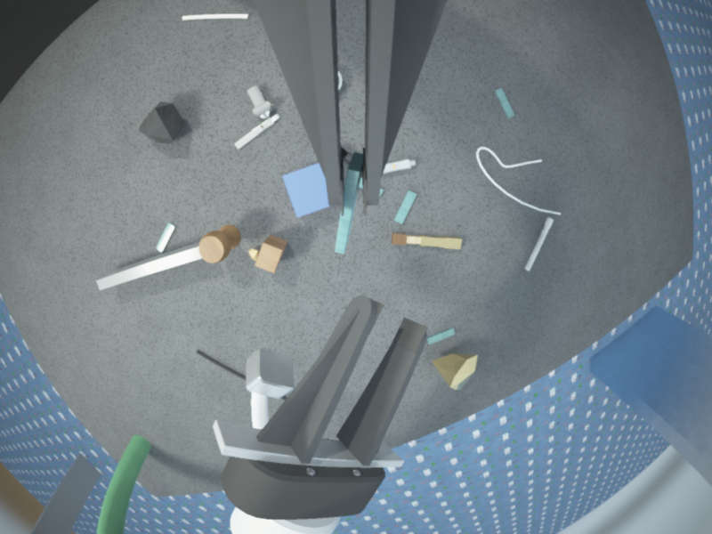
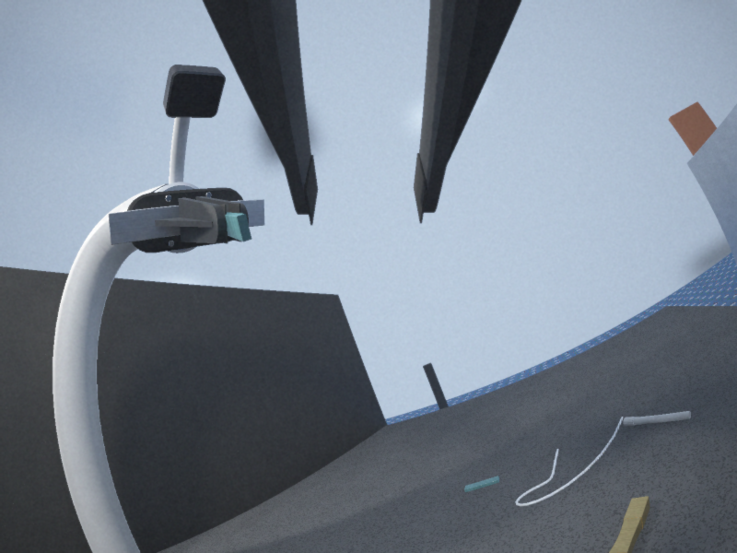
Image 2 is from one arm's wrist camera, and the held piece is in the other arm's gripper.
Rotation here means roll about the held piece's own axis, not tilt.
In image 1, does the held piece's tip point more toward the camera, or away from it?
Away

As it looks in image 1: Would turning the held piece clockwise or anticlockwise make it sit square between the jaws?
Anticlockwise

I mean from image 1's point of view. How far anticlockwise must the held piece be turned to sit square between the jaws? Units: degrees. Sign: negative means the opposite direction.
11.7

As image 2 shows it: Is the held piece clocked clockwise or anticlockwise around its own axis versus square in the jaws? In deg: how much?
11.7 degrees anticlockwise
